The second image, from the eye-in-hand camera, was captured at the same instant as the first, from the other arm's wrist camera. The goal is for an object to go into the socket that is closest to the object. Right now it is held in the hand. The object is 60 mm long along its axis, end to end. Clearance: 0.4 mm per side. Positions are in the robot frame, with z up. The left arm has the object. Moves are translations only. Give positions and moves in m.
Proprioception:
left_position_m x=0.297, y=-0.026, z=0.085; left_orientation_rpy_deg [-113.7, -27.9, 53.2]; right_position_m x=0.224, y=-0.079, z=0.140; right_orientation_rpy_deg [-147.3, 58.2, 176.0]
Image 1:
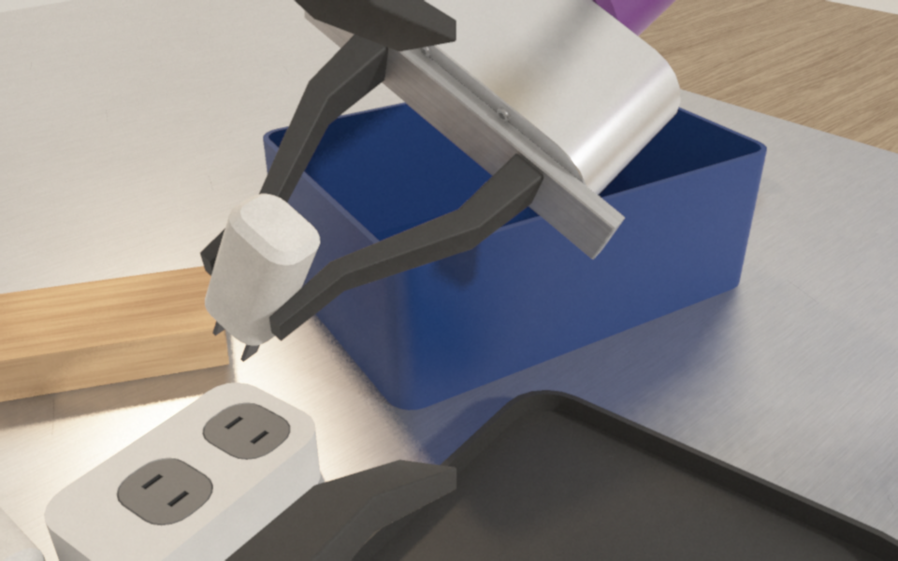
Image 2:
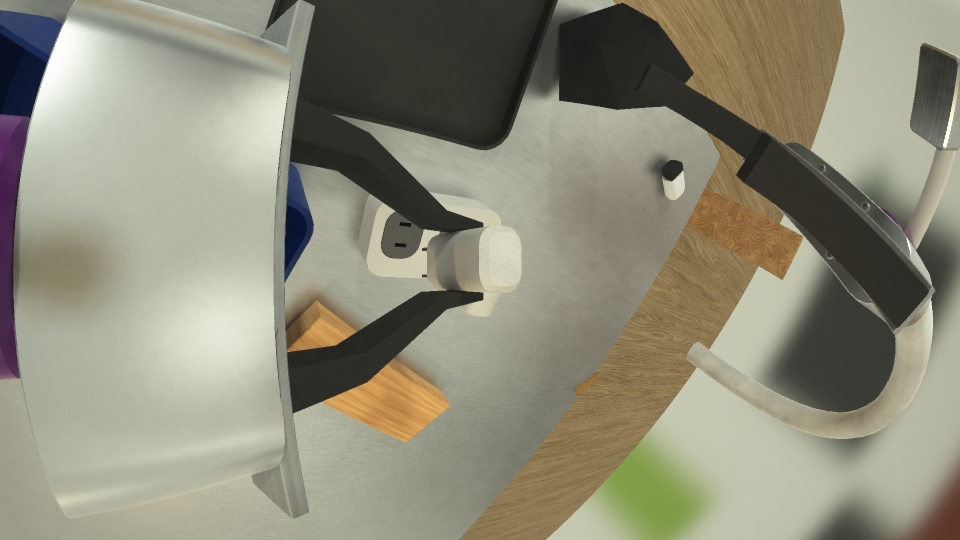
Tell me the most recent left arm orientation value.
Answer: [-113.7, -27.9, 53.2]

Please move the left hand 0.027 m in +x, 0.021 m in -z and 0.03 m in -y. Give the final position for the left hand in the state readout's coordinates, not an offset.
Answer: x=0.324, y=-0.056, z=0.064

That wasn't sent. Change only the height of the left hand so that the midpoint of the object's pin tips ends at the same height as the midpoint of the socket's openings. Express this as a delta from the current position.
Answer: x=0.000, y=0.000, z=-0.037
